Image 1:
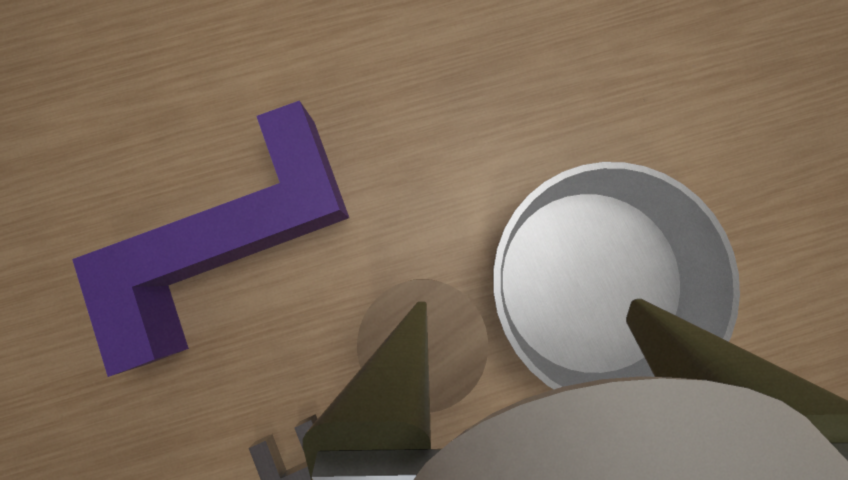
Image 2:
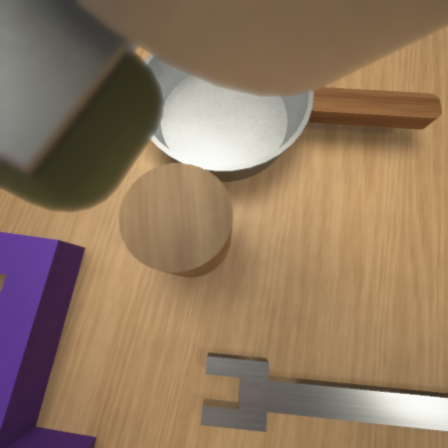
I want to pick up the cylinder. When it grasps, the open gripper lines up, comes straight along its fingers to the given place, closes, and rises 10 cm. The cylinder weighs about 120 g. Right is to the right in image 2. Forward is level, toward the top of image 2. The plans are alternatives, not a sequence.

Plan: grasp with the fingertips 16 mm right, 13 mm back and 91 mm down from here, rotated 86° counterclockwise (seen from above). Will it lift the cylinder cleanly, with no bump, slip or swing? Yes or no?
No

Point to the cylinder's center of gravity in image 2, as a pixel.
[185, 228]

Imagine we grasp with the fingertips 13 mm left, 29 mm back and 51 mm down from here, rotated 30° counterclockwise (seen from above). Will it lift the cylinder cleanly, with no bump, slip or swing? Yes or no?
No

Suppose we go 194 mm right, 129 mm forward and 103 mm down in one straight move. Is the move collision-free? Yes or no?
Yes
